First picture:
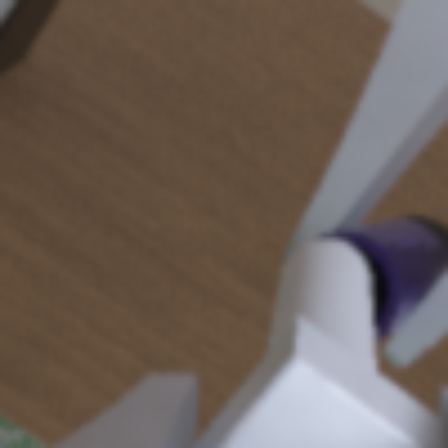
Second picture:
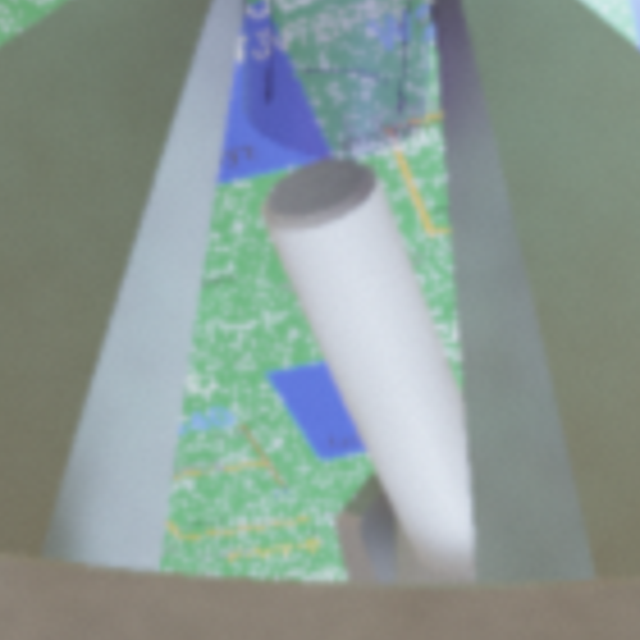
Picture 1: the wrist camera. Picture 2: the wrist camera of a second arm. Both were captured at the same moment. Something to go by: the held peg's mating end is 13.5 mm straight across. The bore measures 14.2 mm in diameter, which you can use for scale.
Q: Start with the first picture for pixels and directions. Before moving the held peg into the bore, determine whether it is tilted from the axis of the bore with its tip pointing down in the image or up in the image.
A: up
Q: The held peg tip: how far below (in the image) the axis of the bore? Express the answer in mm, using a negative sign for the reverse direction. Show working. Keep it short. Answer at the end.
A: Tip at (324, 279), bore at (342, 290)
Gap along the axis ≈ 8.8 mm
Pushed straight in, it lands at (343, 273)
Its miss has a component of 16.0 px up in the image
Scale that way ≈ 6.24 px/mm
Offset = 16.0 / 6.24 = 2.6 mm
So: -2.6
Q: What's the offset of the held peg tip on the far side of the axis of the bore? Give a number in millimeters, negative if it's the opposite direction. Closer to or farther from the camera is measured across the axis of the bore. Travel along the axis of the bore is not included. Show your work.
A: The first picture: tip at (324, 279), bore at (342, 290)
The second picture: tip at (315, 186), bore at (334, 108)
Let g be the gap along the axis, d the offset away from the first picture's camera, and s the offset downward in the first picture
s ≈ -2.6 mm
In the first picture it looks 2.0 mm out along the axis: 0.34 g + 0.94 d + 0.02 s = 2.0
In the second picture it looks 8.6 mm out along the axis: 0.84 g - 0.46 d - 0.28 s = 8.6
Solving: g = 8.8 mm, d = -1.0 mm
So: -1.0
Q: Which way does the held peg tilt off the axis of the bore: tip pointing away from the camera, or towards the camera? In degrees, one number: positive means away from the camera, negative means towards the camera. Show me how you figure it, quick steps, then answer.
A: Tip at (324, 279)
50 mm back along its center line: (318, 400)
If it were straight, that would be at (180, 325)
The difference has a component of 94.6 px towards the camera
At about 7.95 px/mm, that's 94.6 / 7.95 = 11.9 mm
Its tail end leans asin(11.9 / 50) = 14° that way, so its tip points away from the camera
So: 14
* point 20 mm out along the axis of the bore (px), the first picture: (299, 306)
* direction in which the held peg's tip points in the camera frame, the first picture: [0.02, -0.33, 0.94]
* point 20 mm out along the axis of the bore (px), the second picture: (329, 252)
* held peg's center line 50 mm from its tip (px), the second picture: (442, 488)
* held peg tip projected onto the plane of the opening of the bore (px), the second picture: (318, 118)
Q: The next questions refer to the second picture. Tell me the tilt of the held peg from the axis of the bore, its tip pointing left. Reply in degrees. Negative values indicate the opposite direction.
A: 20
